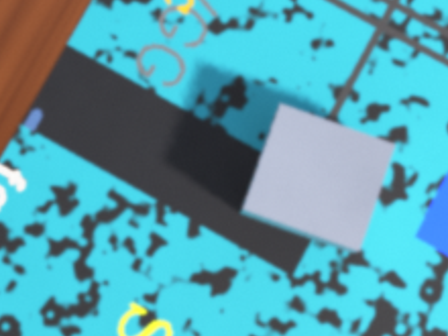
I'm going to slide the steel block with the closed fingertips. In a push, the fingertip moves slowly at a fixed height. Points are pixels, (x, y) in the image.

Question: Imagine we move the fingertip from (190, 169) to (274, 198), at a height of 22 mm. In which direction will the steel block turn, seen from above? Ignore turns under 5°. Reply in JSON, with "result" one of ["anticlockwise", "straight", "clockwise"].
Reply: {"result": "anticlockwise"}
